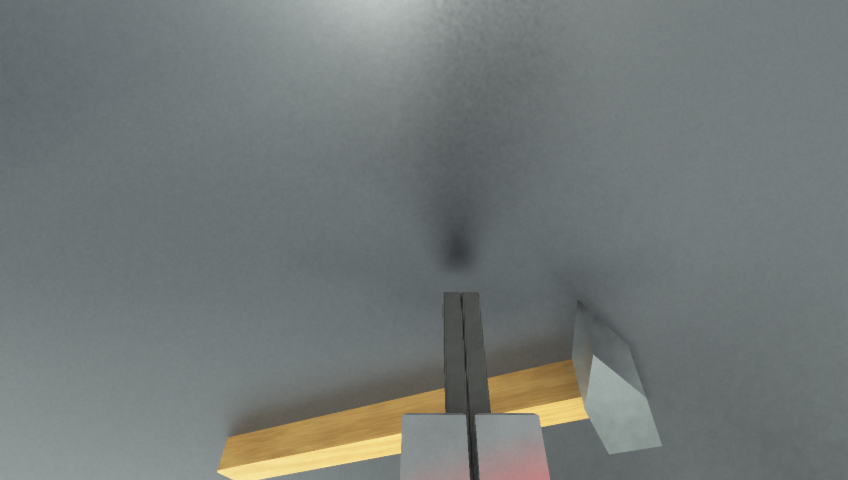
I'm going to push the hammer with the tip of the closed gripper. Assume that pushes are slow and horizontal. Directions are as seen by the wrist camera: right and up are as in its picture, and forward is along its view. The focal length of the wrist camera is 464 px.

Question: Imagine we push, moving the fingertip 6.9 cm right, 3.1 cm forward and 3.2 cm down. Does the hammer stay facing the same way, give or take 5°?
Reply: No.
